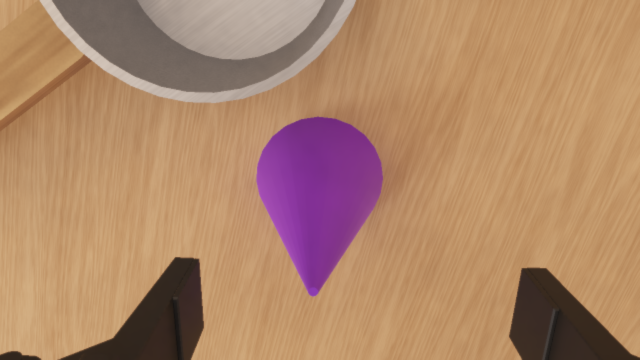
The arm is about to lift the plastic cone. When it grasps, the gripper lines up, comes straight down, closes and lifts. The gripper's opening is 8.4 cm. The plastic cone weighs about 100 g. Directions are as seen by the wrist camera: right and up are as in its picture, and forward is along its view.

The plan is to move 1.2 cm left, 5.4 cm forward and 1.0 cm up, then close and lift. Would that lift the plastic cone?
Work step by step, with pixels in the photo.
Open fingertips: [206, 232] and [425, 238]
Their height above the table: 6.0 cm
Way in: clear.
The fingers overlap it by 4.3 cm from their tips.
Width at the pads: 2.7 cm
Once gripped, the pads press on it about 15° from head-on.
Weight: about 100 g
Center of mass: [318, 198], 0.2 cm horizontally from the middle of where it's gripped
The pads can hold that.
Answer: Yes.
